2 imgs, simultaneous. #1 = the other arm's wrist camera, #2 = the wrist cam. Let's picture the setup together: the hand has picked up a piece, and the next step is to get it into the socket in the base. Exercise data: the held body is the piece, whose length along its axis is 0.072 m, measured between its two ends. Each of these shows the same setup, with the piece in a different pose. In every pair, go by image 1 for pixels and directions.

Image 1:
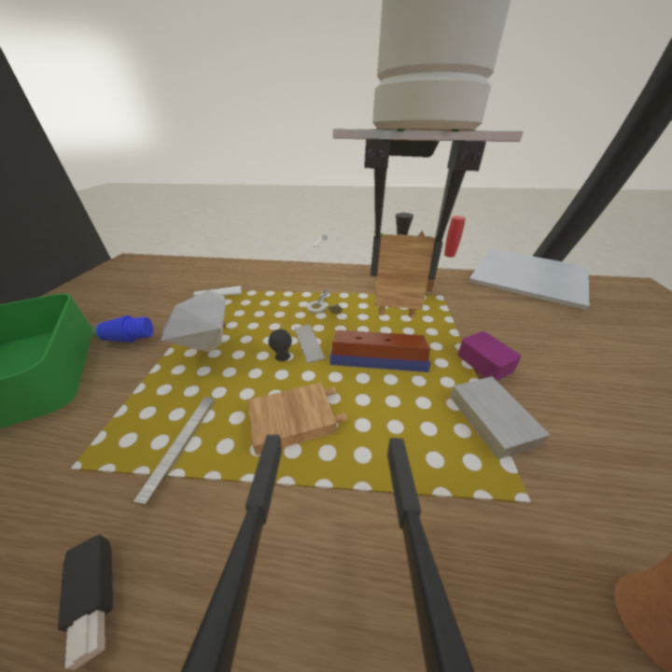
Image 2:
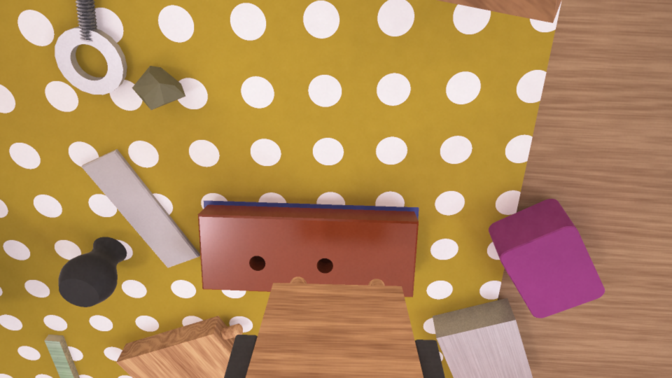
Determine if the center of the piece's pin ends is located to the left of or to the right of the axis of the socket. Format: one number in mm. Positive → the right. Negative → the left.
19.9
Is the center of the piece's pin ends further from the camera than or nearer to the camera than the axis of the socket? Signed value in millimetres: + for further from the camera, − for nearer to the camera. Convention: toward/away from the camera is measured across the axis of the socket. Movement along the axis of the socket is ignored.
5.0
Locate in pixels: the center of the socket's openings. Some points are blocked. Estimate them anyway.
[373, 338]
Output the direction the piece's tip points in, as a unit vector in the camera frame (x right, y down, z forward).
[-0.04, 0.91, 0.42]

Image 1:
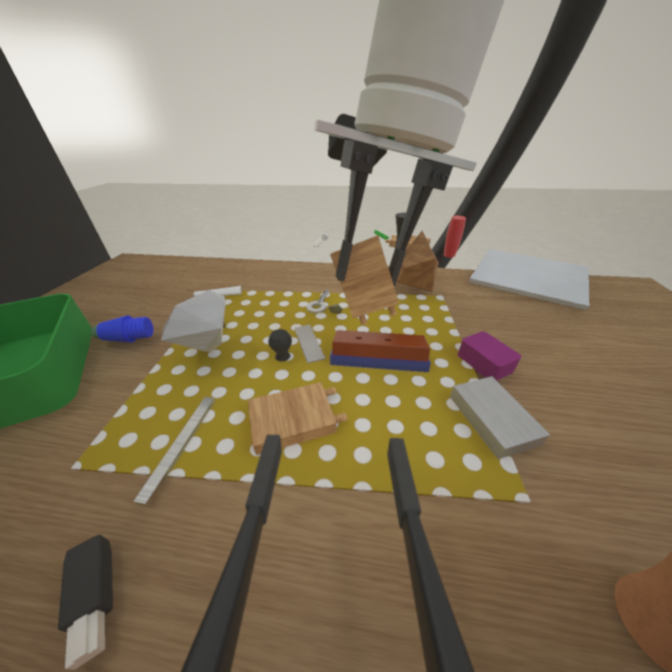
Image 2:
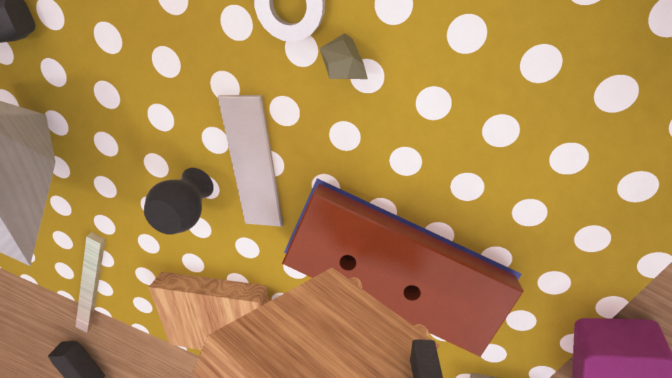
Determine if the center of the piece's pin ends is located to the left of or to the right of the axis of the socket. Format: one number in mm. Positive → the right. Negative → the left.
3.8
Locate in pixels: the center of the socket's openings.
[373, 338]
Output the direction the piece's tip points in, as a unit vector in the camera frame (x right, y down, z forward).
[0.35, 0.88, 0.33]

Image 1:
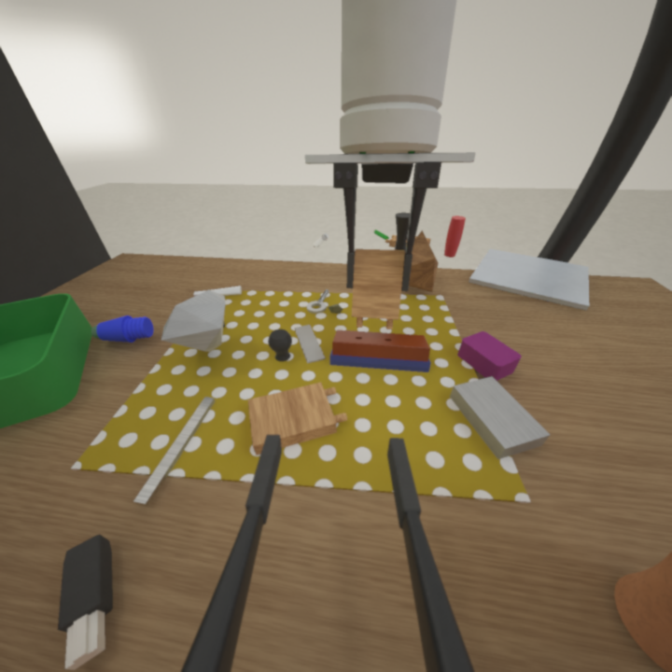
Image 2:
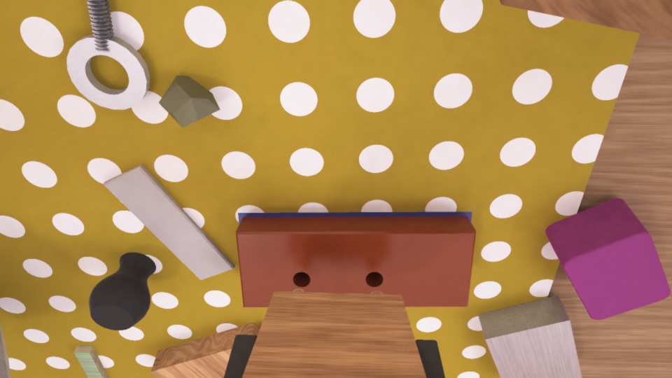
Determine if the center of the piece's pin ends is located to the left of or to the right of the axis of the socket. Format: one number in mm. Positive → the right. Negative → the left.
0.0
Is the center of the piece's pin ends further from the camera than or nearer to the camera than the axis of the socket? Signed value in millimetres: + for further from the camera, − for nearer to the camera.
-0.2
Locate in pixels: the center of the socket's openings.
[373, 338]
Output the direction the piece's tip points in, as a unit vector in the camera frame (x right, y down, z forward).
[-0.04, 0.98, 0.20]

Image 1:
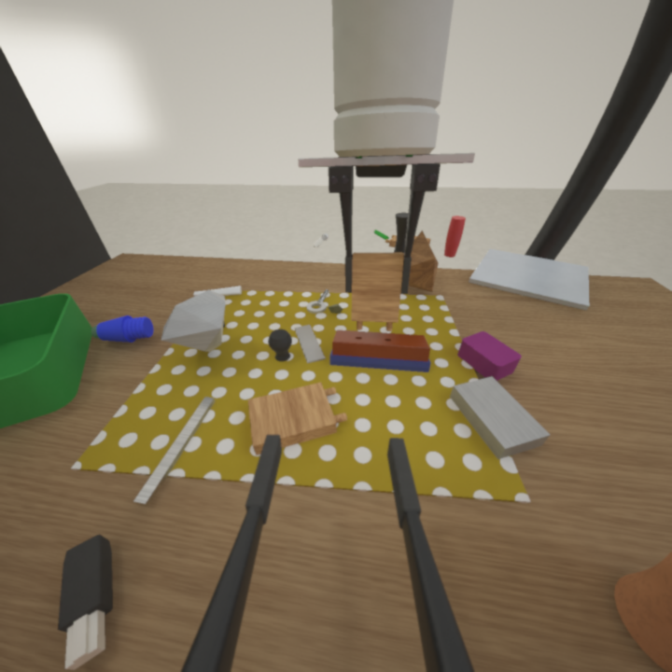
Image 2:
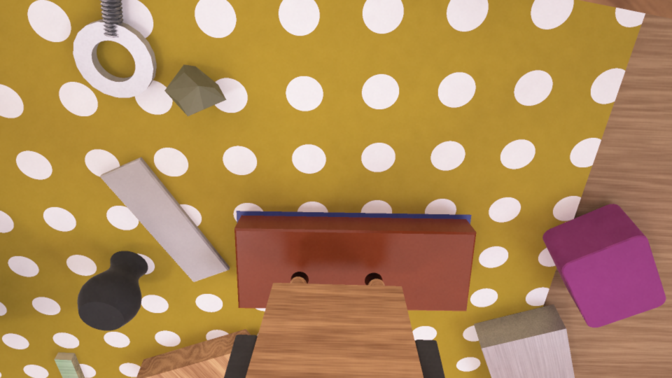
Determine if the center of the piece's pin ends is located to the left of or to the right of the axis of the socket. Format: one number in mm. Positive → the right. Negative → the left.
0.0
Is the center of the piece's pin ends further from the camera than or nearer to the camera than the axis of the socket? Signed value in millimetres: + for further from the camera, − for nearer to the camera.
2.9
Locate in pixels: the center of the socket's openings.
[373, 338]
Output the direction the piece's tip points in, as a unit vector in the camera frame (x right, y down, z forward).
[0.00, 0.93, 0.38]
